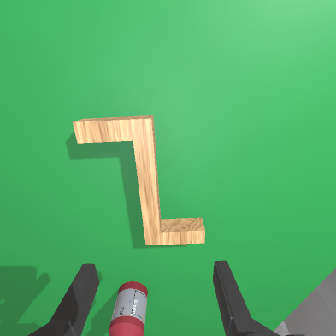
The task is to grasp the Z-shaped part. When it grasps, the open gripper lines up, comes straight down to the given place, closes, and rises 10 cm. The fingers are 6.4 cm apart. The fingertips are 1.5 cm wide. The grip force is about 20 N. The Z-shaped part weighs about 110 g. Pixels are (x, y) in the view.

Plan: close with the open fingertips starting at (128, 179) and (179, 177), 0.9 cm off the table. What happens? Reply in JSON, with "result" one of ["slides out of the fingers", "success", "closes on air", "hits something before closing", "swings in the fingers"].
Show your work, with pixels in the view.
Way in: clear.
The fingers overlap it by 2.3 cm from their tips.
Width at the pads: 2.0 cm
Once gripped, the pads press on it head-on.
Weight: about 110 g
Center of mass: (149, 186), 0.7 cm horizontally from the middle of where it's gripped
The pads can hold that.
Answer: {"result": "success"}
